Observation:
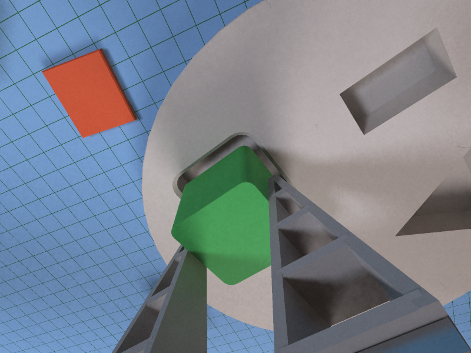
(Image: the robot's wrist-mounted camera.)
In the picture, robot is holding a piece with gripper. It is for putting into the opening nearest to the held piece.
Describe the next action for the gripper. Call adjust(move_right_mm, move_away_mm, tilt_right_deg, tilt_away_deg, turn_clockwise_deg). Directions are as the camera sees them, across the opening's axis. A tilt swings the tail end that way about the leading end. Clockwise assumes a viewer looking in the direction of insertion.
adjust(-1.0, -1.1, 0, 0, 0)
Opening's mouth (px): [235, 191]
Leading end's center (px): [237, 194]
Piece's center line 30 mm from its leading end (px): [237, 233]
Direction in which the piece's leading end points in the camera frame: [0.00, -0.48, 0.88]
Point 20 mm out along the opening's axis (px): [235, 215]
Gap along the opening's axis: 1.2 mm
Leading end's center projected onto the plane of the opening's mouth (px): [237, 193]
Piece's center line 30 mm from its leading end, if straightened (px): [238, 234]
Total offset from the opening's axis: 1.5 mm
